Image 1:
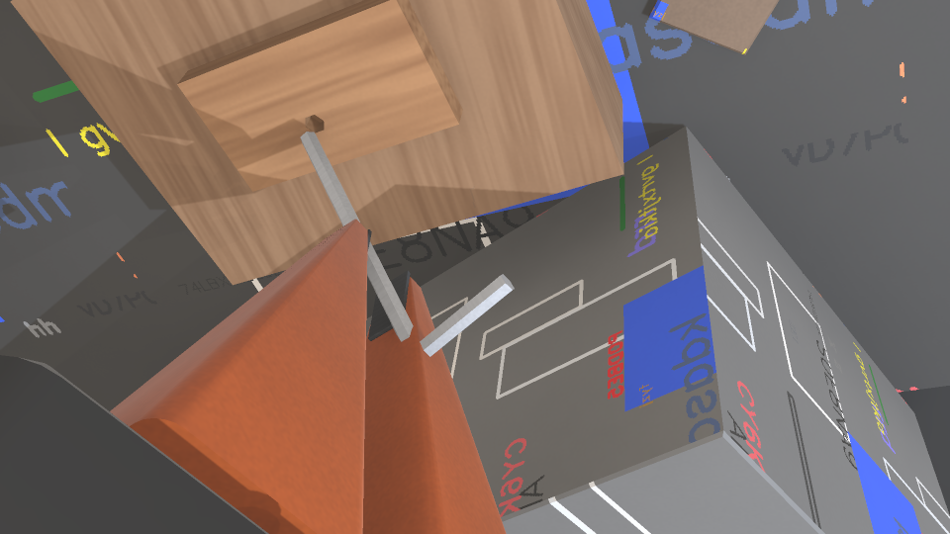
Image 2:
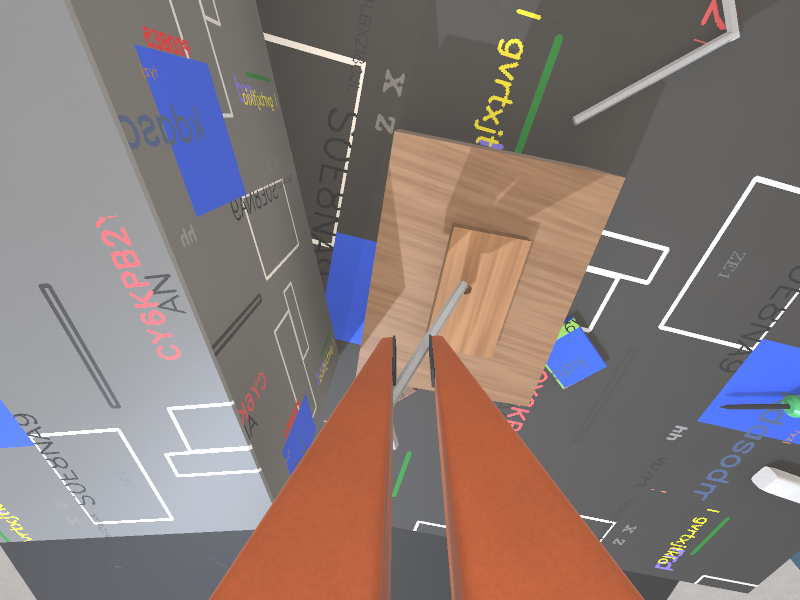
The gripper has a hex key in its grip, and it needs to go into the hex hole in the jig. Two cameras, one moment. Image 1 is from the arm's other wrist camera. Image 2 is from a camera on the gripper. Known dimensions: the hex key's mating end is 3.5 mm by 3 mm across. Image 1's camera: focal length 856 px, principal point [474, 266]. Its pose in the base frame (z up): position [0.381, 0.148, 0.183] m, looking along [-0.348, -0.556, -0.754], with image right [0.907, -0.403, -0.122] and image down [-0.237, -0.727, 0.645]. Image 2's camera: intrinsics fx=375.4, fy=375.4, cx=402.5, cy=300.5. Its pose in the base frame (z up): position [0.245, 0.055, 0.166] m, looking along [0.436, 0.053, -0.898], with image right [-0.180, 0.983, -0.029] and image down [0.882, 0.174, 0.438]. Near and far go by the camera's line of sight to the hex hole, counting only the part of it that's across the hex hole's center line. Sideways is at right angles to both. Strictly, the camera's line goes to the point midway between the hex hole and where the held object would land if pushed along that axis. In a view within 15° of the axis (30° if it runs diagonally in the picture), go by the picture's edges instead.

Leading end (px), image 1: [307, 137]
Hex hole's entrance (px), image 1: [314, 123]
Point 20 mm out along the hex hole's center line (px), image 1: [286, 179]
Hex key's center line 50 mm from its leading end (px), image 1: [400, 322]
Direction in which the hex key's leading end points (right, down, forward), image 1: [-0.43, -0.72, 0.54]
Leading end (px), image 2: [463, 283]
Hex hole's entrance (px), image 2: [466, 289]
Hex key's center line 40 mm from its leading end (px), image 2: [412, 365]
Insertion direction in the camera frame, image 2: [0.03, -0.44, 0.90]
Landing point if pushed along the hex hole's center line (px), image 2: [463, 282]
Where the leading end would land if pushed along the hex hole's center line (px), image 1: [309, 134]
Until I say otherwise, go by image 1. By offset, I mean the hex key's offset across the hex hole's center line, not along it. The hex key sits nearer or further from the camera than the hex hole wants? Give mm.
Further, 3.0 mm.
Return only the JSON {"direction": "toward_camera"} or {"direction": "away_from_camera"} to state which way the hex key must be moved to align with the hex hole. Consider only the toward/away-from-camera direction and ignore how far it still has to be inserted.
{"direction": "toward_camera"}
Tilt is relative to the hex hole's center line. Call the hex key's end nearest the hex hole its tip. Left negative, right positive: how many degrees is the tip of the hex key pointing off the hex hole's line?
-34.0°
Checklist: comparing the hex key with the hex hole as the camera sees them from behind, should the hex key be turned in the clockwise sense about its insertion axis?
Yes
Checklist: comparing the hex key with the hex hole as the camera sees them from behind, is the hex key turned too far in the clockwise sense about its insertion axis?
No
